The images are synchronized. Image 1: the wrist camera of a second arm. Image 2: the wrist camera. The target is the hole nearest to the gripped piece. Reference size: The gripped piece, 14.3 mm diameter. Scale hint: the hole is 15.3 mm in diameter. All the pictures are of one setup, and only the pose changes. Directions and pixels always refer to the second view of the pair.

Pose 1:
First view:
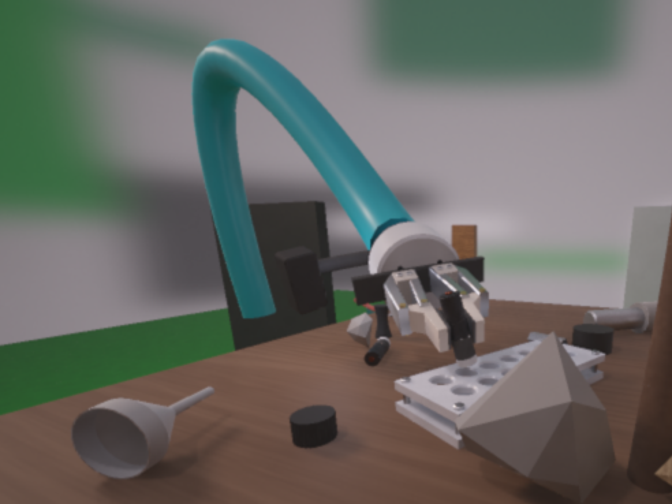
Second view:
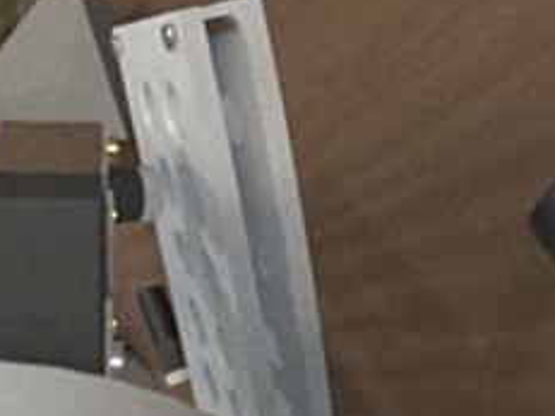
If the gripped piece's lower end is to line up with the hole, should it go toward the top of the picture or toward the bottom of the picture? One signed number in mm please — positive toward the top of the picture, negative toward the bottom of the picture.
-3.5
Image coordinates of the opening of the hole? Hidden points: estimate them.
(191, 197)
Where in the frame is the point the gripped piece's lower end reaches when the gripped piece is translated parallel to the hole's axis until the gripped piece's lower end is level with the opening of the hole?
(184, 185)
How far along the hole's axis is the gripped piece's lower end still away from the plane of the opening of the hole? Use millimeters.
8.1 mm

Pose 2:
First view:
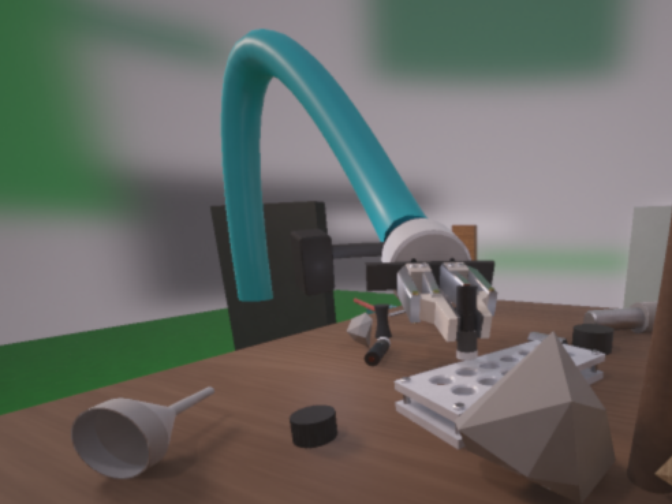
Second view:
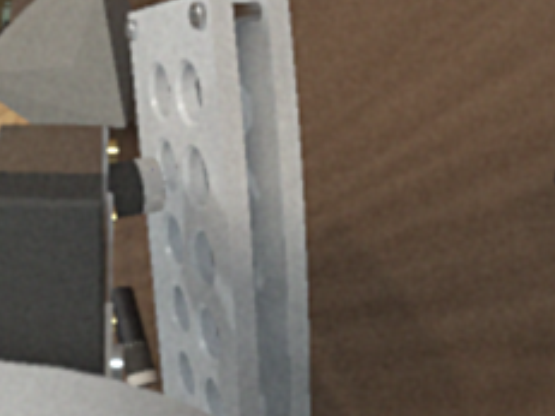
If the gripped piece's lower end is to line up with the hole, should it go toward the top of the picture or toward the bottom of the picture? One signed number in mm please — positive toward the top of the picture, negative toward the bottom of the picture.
0.0
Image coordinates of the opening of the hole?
(194, 178)
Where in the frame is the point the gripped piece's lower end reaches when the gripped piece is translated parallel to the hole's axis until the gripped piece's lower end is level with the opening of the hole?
(194, 178)
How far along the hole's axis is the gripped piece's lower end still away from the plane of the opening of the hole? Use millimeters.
10.7 mm
